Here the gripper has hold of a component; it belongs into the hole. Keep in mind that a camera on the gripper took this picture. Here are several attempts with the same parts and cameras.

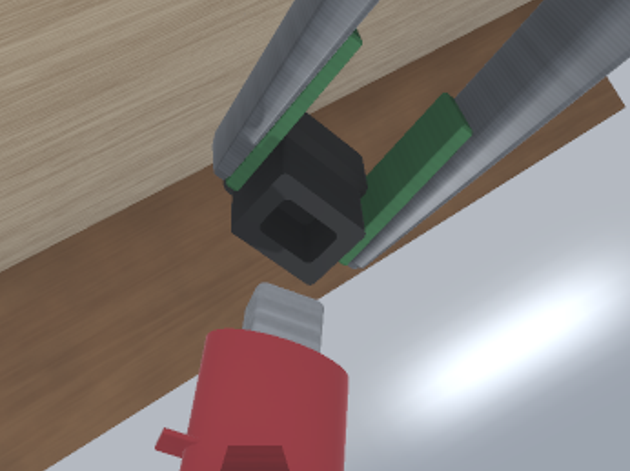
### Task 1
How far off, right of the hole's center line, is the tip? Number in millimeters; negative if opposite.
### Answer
-3
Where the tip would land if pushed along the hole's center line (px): [283, 265]

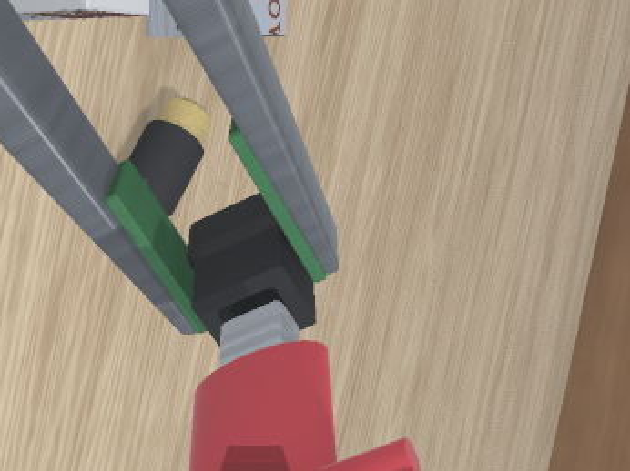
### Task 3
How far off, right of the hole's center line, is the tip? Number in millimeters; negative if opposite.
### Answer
1
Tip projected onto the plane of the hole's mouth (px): [260, 287]

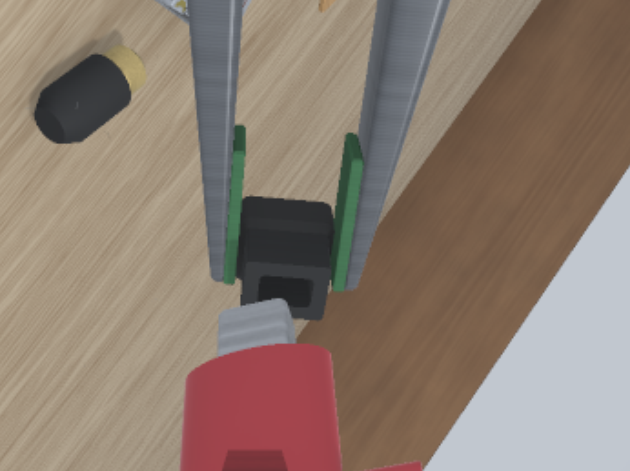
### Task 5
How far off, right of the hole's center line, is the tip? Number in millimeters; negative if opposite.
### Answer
-5
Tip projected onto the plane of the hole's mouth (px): [256, 182]

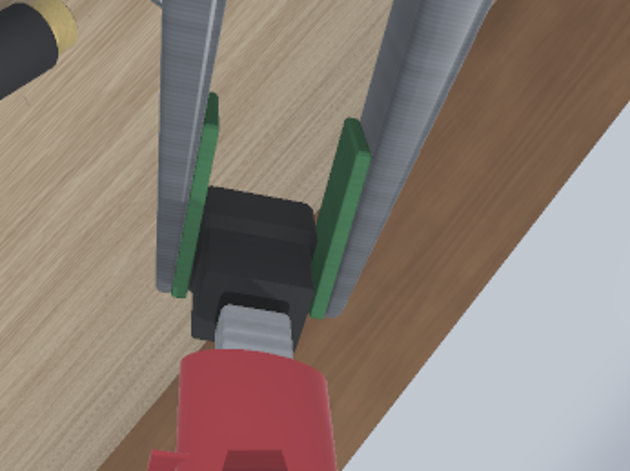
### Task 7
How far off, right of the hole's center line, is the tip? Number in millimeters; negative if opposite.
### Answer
0
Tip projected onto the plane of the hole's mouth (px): [251, 314]
